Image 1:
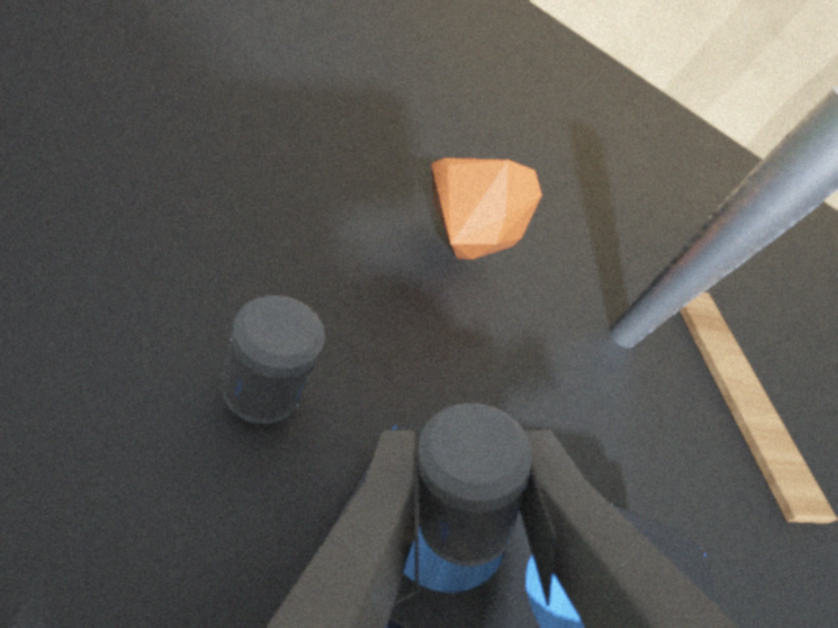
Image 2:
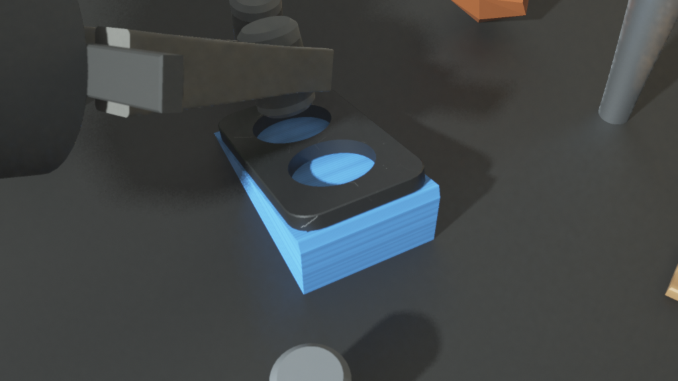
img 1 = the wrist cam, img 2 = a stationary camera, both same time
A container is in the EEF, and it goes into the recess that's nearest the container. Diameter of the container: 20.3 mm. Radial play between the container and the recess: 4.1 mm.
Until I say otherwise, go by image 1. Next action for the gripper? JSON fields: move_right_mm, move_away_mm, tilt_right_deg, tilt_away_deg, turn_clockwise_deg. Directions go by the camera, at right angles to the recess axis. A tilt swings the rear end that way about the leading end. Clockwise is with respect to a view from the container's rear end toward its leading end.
{"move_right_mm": -3.9, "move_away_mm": 2.0, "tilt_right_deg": 4, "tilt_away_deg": 2, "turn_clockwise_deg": 0}
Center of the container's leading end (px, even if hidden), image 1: (465, 522)
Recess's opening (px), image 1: (445, 526)
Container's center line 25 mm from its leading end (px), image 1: (473, 457)
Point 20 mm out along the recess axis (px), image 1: (457, 479)
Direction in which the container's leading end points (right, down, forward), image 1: [0.00, 0.74, 0.67]
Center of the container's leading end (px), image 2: (287, 107)
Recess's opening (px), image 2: (291, 123)
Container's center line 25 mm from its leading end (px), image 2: (269, 38)
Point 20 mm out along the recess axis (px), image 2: (281, 71)
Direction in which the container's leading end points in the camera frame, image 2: [0.20, 0.84, 0.50]
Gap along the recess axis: 8.3 mm
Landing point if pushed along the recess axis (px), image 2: (292, 128)
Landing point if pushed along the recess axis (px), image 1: (460, 539)
